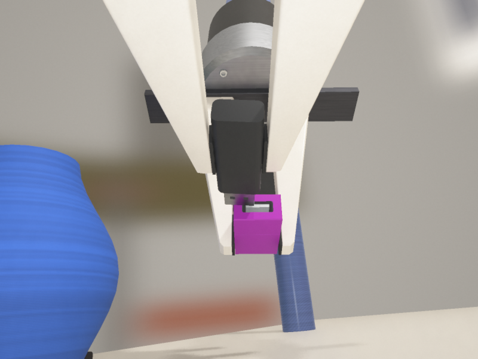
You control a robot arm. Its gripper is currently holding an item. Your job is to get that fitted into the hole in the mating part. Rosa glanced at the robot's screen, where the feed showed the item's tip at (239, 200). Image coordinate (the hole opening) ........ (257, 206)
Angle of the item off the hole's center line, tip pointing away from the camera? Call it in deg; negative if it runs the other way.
0
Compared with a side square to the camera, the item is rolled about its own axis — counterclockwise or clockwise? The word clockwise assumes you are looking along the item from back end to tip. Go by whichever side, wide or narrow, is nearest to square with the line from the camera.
Clockwise
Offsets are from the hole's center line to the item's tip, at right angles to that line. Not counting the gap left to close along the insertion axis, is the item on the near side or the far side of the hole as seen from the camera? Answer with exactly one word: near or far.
far
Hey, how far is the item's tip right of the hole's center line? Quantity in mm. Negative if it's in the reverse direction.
-7.3
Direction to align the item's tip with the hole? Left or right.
Right
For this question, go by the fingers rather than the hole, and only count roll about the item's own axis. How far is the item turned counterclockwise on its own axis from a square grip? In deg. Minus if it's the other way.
-5
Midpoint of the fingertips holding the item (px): (238, 165)
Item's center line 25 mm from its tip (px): (238, 164)
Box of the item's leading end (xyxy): [224, 195, 254, 206]
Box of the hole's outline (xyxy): [242, 201, 273, 212]
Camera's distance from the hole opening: 15.8 cm
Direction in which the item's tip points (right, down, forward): [0.01, 0.56, 0.83]
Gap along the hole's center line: 0.2 mm
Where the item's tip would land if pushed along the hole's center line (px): (239, 200)
